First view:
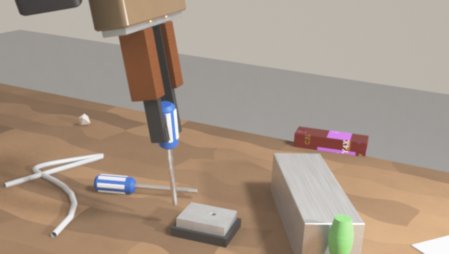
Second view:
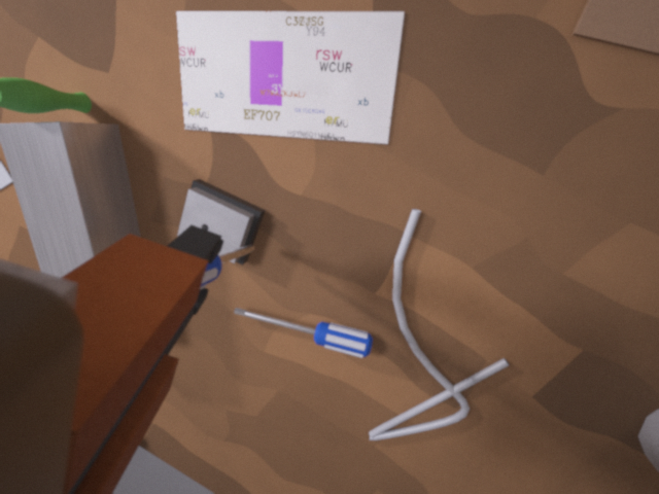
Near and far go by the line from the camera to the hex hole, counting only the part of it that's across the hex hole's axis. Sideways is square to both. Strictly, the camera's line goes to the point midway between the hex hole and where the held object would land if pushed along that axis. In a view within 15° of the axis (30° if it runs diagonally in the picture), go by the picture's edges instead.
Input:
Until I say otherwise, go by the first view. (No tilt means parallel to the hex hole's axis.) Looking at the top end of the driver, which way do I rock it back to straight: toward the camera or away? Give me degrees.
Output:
Away from the camera, 13°
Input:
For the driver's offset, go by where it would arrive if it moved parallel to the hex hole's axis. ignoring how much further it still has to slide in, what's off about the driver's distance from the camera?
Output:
it's too far
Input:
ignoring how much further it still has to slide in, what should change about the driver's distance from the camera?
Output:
make it closer
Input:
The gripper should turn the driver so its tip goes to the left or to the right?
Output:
So the tip goes to the left.
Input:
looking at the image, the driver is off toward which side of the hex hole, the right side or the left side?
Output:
the left side
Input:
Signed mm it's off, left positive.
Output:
39 mm
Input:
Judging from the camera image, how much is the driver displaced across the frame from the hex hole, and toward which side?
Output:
39 mm toward the left
